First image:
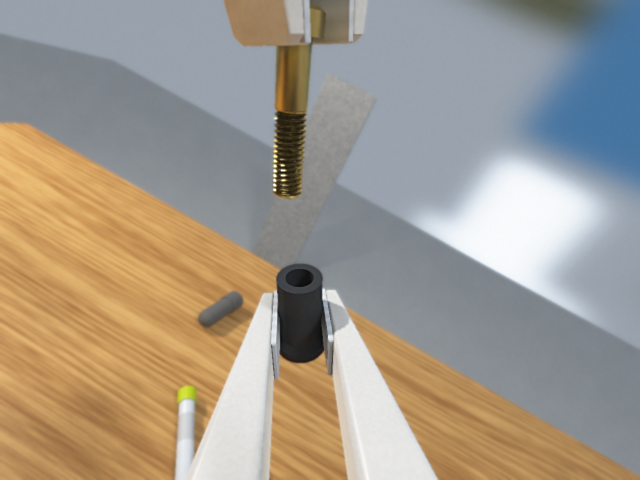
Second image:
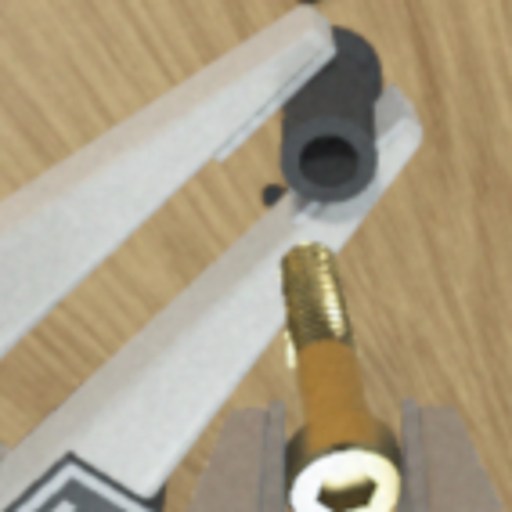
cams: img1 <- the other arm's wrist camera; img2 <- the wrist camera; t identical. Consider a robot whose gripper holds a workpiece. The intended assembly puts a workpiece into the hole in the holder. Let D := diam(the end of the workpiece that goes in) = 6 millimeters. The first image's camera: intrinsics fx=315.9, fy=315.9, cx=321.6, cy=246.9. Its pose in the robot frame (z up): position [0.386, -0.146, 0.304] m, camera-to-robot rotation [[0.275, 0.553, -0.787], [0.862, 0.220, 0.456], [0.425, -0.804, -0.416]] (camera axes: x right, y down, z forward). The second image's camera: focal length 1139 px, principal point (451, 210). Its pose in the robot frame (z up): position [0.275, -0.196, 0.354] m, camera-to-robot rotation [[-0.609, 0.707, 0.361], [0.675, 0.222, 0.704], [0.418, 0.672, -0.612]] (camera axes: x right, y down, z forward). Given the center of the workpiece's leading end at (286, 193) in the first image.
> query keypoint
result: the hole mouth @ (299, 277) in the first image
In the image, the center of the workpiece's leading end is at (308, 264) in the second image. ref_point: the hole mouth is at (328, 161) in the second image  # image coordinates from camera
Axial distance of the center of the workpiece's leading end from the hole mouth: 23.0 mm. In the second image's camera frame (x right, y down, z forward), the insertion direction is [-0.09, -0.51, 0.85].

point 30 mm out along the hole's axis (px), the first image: (296, 158)
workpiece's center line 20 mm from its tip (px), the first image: (292, 83)
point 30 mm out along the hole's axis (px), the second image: (329, 314)
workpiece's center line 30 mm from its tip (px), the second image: (345, 486)
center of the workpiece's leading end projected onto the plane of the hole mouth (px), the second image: (311, 154)
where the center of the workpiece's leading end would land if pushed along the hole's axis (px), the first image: (291, 280)
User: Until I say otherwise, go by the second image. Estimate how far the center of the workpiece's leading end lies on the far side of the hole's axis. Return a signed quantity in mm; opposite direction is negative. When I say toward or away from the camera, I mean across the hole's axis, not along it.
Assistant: -0.9
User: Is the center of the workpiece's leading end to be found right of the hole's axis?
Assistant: no
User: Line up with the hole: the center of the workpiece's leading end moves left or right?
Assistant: right
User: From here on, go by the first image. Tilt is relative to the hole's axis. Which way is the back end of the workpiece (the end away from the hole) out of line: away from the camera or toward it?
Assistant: Away from the camera
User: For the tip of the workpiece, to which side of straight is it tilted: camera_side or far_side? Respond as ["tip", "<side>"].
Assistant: ["tip", "camera_side"]
